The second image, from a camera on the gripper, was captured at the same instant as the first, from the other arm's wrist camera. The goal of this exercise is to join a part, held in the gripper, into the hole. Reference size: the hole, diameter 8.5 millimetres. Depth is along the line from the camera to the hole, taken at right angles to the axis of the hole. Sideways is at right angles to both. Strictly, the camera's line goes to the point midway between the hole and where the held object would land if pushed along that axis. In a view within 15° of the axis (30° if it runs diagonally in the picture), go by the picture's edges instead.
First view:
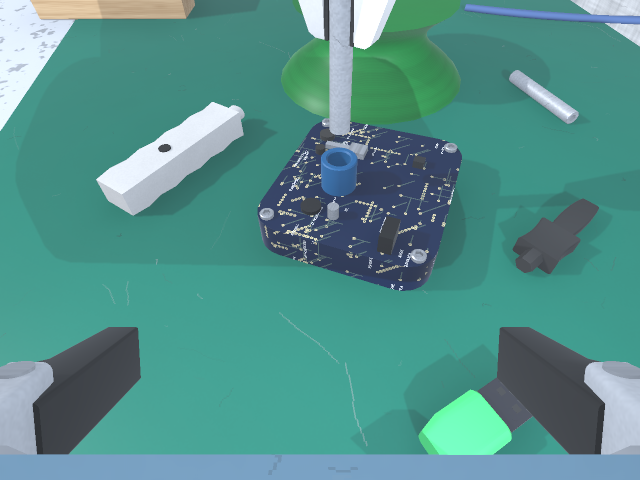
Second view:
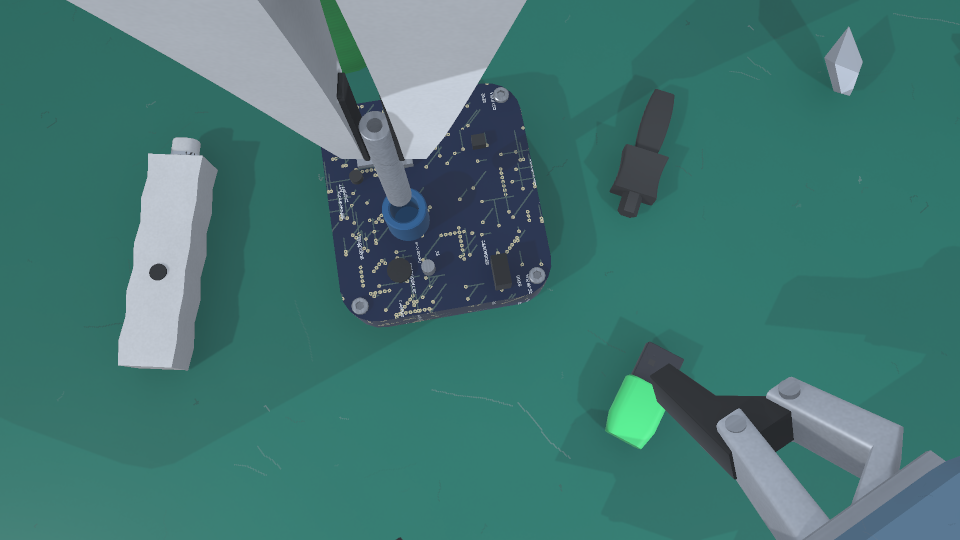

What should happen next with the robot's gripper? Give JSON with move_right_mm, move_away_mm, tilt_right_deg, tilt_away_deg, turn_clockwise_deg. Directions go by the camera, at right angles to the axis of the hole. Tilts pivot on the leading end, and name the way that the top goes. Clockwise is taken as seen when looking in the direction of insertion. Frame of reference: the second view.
{"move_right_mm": 0.0, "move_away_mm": 0.0, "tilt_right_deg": 0, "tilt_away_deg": 0, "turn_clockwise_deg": 0}
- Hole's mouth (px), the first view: (339, 158)
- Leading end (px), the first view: (339, 129)
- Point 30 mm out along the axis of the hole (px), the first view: (340, 78)
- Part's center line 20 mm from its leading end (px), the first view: (340, 71)
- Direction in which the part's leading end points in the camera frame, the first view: [0.02, 0.66, 0.75]
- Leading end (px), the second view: (399, 194)
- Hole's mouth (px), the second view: (404, 208)
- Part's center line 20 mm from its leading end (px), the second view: (389, 168)
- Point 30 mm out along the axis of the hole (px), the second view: (391, 171)
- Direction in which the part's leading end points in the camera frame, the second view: [0.00, 0.22, 0.98]
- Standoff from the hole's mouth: 12.0 mm
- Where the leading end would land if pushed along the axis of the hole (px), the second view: (404, 208)
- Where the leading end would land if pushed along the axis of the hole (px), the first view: (339, 158)
